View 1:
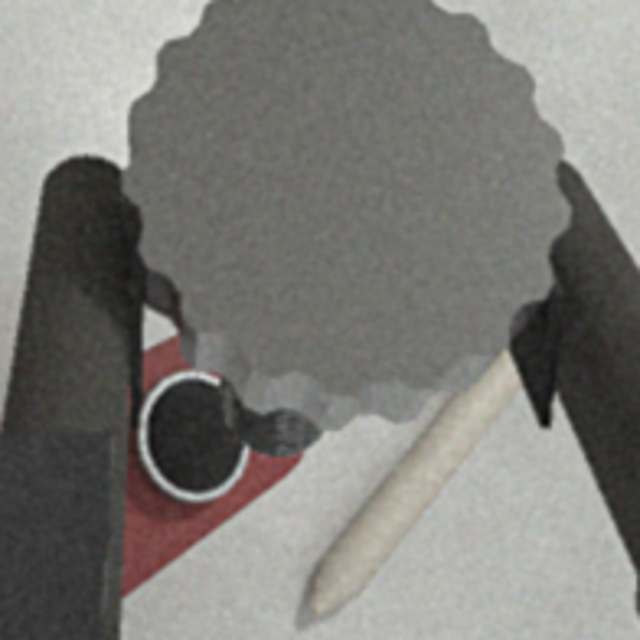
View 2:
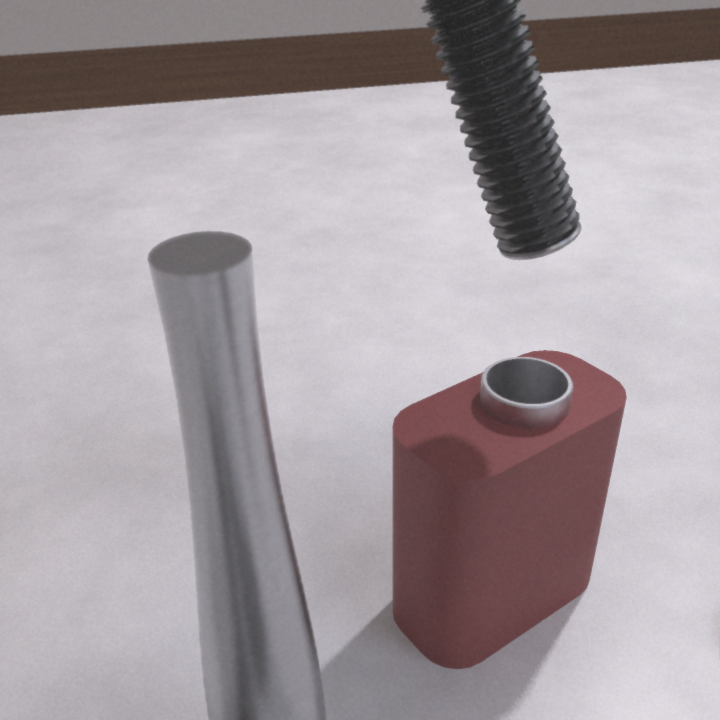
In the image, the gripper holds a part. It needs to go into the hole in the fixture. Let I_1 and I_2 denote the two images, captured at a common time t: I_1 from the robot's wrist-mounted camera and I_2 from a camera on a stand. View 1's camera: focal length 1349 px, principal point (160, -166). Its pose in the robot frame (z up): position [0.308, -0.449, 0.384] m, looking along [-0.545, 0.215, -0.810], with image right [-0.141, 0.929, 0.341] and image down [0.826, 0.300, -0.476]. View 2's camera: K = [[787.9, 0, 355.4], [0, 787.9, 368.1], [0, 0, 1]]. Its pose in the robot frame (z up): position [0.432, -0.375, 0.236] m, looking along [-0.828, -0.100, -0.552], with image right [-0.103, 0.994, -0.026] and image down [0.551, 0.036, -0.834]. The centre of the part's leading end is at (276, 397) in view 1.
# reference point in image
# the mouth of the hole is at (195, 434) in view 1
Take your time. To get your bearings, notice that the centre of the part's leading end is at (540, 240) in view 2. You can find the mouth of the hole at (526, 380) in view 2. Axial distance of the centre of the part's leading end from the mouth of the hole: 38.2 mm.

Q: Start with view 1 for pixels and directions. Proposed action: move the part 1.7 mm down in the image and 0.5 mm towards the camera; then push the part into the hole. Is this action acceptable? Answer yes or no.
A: No. Tilt the part's tail end 11 degrees down in the image and 18 degrees away from the camera, pivoting on its tip. Then make that move, and slide it straight in.
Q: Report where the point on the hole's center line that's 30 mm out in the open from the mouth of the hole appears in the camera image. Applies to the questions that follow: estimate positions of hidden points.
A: (257, 415)
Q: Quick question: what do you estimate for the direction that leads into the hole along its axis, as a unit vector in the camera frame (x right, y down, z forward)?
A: [-0.34, 0.48, 0.81]
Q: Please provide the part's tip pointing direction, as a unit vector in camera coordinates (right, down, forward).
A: [0.00, 0.58, 0.81]
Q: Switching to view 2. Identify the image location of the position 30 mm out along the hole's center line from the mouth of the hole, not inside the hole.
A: (538, 275)
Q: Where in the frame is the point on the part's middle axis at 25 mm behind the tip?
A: (510, 139)
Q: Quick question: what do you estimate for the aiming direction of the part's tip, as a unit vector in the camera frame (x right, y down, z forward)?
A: [0.37, 0.81, 0.45]
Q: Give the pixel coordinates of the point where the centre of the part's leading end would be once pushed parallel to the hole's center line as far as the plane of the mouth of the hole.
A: (525, 376)
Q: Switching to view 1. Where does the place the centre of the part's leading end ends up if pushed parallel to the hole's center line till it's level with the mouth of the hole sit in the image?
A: (195, 424)
